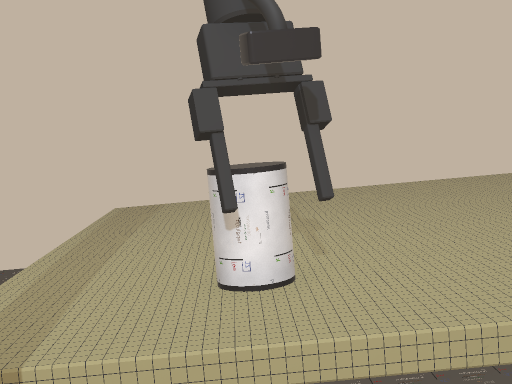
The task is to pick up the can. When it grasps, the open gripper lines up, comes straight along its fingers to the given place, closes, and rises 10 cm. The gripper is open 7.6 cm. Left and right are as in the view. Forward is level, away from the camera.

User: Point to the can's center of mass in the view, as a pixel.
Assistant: (251, 224)
